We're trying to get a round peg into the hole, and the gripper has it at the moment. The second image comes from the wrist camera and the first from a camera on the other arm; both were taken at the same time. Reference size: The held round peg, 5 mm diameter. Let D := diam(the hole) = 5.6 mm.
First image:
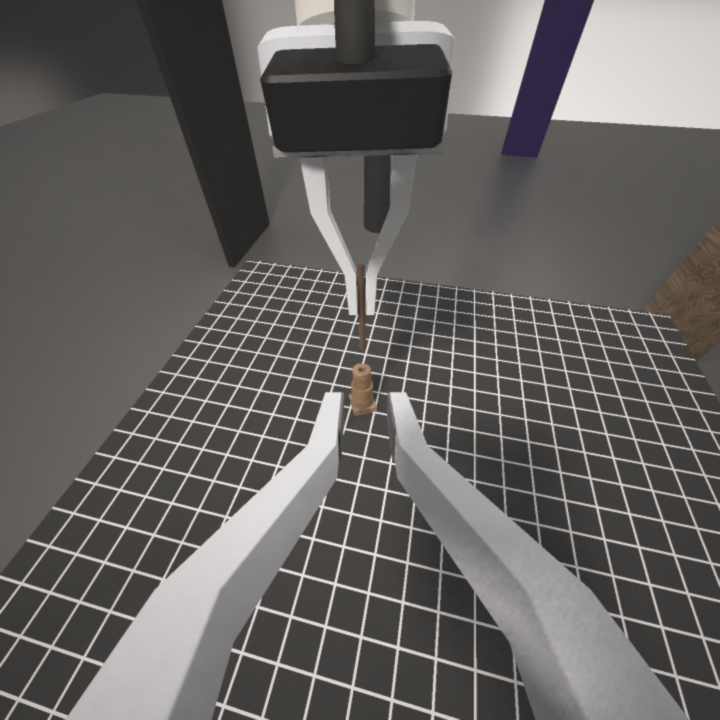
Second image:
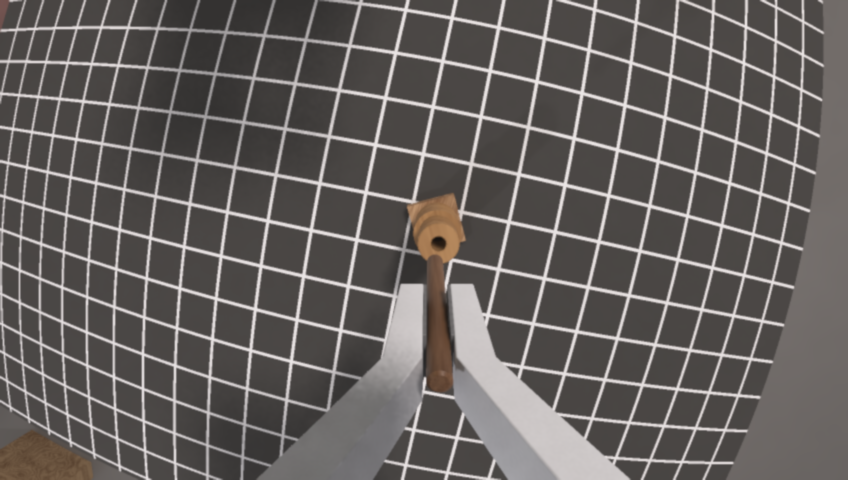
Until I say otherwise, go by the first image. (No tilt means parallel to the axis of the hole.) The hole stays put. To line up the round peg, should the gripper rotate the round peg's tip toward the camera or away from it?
Rotate the tip 4.0° away from the camera.
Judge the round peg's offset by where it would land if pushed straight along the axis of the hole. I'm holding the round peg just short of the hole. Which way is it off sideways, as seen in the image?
Right.
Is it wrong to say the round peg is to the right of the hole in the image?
No
